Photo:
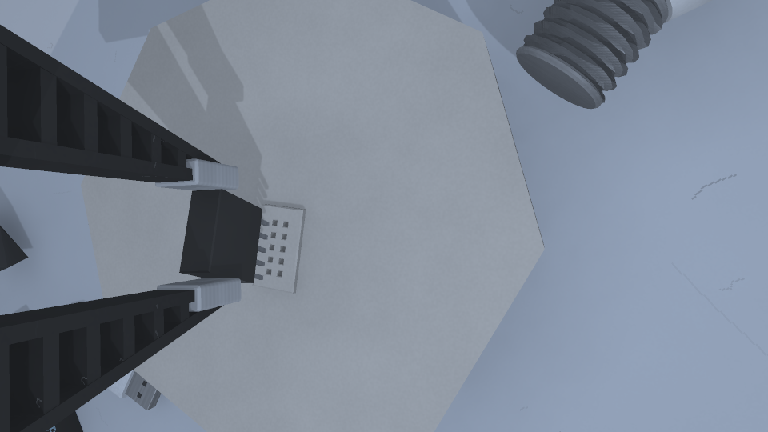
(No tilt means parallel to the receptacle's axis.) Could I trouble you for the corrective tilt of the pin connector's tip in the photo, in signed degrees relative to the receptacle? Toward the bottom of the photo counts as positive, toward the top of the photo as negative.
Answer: -14°

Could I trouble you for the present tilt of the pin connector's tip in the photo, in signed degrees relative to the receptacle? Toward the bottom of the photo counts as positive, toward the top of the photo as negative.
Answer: +14°

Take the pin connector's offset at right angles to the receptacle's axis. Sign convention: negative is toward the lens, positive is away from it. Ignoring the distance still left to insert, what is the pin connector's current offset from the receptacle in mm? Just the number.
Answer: -1.2

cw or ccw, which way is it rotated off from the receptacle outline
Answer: ccw
